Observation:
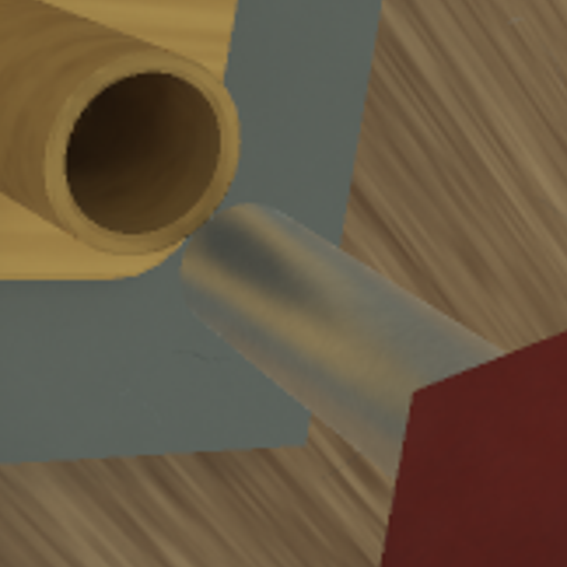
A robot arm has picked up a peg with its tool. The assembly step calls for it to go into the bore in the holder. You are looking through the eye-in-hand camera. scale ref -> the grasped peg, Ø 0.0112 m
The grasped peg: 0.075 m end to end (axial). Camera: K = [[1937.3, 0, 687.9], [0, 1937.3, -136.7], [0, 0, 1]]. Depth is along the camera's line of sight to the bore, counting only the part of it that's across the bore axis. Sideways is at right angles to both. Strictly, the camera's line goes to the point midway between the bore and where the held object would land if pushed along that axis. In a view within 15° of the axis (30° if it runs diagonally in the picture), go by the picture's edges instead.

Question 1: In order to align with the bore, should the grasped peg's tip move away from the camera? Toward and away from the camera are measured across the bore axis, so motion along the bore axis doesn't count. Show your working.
Tip at (243, 267), bore at (147, 154)
Gap along the axis ≈ 1.8 mm
Pushed straight in, it lands at (234, 262)
Its miss has a component of 128.5 px away from the camera
Scale that way ≈ 10.33 px/mm
Offset = 128.5 / 10.33 = 12.4 mm
=> no
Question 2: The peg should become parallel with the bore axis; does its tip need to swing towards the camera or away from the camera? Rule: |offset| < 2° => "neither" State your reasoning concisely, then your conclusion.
Tip at (243, 267)
30 mm back along its center line: (392, 374)
If it were straight, that would be at (429, 370)
The difference has a component of 30.0 px towards the camera
At about 10.83 px/mm, that's 30.0 / 10.83 = 2.8 mm
Its rear end leans asin(2.8 / 30) = 5° that way, so its tip points away from the camera
=> towards
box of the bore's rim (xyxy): [67, 73, 223, 235]
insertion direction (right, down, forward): [-0.64, -0.09, 0.77]
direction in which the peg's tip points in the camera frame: [-0.55, -0.09, 0.83]
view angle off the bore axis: 28°
